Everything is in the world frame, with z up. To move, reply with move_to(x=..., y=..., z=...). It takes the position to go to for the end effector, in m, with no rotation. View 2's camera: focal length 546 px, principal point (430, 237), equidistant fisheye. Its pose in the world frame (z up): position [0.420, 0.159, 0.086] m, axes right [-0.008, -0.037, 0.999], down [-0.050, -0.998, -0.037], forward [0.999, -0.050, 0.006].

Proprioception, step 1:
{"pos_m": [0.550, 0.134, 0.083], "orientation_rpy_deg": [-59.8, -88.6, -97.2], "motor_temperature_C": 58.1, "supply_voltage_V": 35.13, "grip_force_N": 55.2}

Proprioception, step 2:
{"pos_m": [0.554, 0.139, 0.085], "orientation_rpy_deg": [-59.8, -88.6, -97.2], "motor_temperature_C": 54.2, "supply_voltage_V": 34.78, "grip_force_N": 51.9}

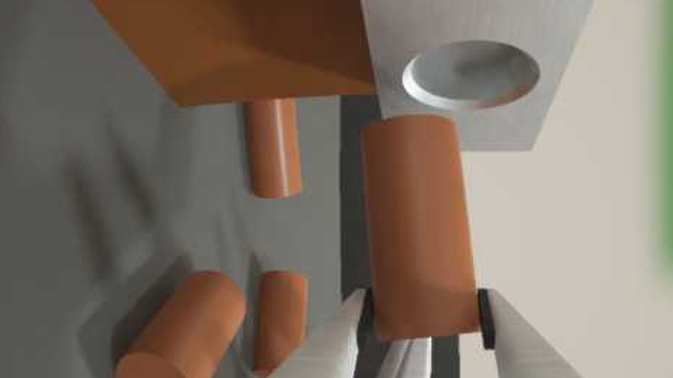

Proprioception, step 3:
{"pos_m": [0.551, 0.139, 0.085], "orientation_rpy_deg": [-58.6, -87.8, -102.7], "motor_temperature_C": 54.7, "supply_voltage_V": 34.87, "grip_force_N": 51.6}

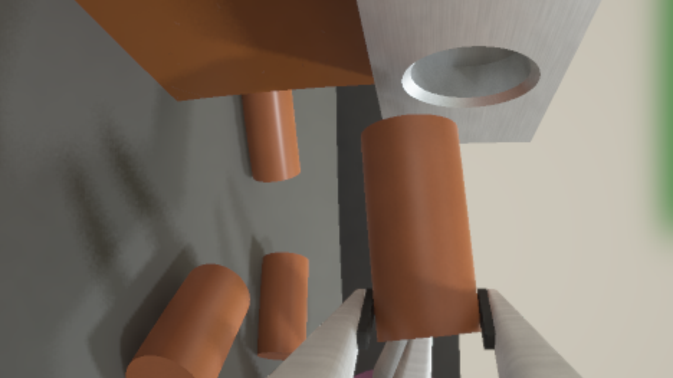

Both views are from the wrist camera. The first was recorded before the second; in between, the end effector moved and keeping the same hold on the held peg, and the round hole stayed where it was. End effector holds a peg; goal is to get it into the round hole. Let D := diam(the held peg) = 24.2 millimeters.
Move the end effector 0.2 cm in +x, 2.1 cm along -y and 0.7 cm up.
move_to(x=0.553, y=0.118, z=0.092)

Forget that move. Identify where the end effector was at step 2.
[0.554, 0.139, 0.085]

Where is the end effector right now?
[0.551, 0.139, 0.085]

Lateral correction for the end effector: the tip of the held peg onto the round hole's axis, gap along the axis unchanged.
move_to(x=0.539, y=0.142, z=0.100)
